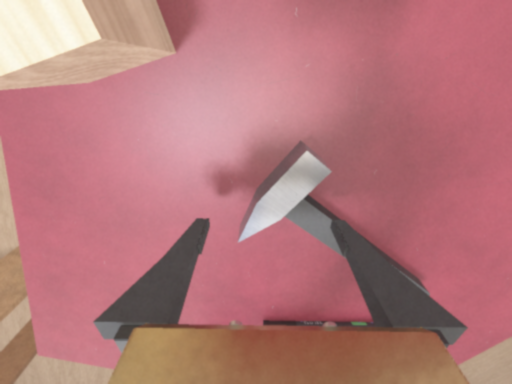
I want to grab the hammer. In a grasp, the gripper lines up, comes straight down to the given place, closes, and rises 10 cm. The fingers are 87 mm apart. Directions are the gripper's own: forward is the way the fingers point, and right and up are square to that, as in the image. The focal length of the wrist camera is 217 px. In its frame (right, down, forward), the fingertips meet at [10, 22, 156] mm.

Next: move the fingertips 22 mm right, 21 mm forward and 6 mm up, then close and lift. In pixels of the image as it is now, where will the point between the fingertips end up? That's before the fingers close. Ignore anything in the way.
[297, 200]

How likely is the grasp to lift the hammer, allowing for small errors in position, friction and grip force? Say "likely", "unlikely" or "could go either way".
likely
